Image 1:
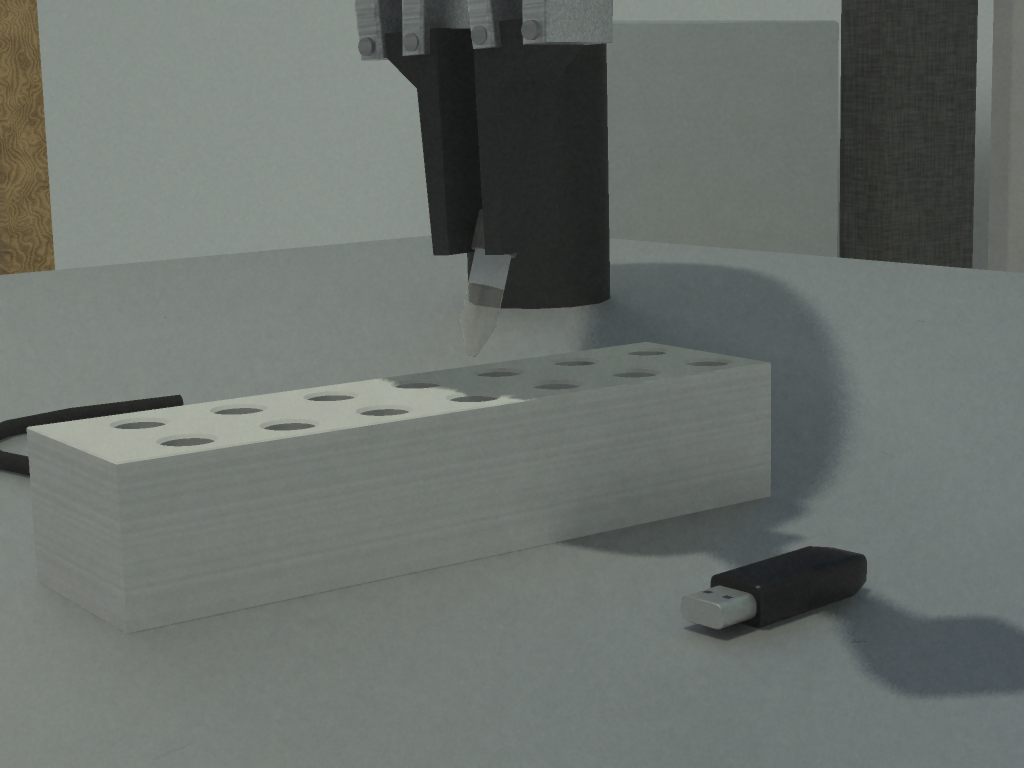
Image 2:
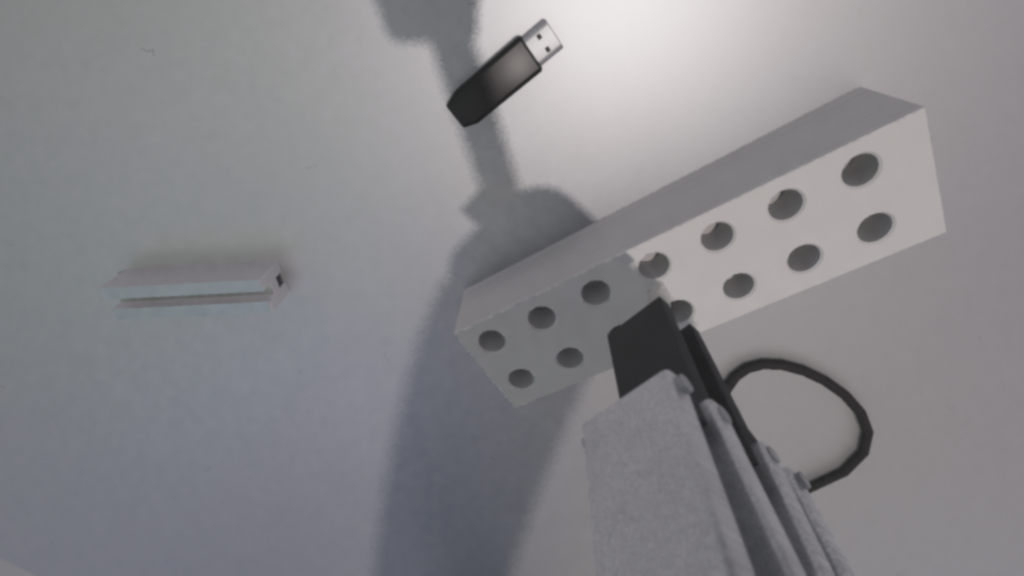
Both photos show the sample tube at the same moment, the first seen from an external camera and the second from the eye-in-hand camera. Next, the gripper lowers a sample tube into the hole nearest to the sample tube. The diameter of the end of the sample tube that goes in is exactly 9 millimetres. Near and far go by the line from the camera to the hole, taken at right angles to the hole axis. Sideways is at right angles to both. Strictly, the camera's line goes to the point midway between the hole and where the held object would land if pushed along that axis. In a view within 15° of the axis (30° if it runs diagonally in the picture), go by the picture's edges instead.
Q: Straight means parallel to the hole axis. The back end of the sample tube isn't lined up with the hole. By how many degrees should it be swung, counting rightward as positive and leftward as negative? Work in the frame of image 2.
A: +18°
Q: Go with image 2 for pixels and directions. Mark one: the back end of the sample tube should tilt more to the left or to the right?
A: right
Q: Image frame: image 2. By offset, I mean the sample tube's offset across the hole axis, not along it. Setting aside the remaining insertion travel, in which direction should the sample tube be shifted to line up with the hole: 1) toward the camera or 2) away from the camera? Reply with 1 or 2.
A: 1
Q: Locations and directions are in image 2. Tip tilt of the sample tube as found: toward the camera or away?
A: As found, the tip is tilted 4° toward the camera.
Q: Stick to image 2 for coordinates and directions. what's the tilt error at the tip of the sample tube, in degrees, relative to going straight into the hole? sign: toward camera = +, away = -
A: +4°
